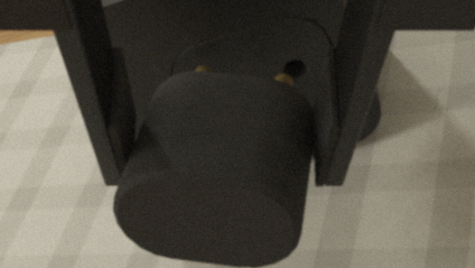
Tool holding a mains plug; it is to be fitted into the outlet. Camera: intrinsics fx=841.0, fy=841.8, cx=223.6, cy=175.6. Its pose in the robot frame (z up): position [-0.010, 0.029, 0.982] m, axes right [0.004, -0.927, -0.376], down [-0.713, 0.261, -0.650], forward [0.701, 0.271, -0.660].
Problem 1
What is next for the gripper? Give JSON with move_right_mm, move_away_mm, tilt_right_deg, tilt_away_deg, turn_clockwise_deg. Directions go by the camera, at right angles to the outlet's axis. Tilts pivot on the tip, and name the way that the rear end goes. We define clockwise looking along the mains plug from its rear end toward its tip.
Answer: {"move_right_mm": 3.6, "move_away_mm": 6.1, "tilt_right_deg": 9, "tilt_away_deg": 5, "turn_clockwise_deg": -22}

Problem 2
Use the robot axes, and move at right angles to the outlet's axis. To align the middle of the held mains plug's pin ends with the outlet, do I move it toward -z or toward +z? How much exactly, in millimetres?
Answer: 7.0 mm -z

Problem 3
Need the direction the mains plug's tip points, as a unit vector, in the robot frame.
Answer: [0.98, -0.12, -0.14]

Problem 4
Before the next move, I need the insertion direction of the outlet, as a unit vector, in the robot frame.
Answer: [1.00, 0.00, 0.00]

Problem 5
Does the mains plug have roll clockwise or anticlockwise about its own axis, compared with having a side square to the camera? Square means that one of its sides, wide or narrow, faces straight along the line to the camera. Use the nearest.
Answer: Anticlockwise
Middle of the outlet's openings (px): (258, 81)
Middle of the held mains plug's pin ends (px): (243, 76)
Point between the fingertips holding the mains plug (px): (224, 150)
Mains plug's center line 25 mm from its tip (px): (226, 141)
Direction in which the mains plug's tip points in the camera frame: [0.16, -0.64, 0.75]
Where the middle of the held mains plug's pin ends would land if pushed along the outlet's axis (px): (243, 61)
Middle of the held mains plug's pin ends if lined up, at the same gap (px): (259, 95)
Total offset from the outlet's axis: 7.1 mm
